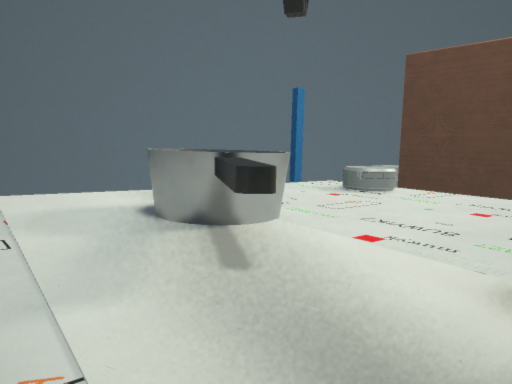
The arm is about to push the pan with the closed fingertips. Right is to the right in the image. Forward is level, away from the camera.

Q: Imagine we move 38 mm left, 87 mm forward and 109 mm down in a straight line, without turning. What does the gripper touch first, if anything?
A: Nothing
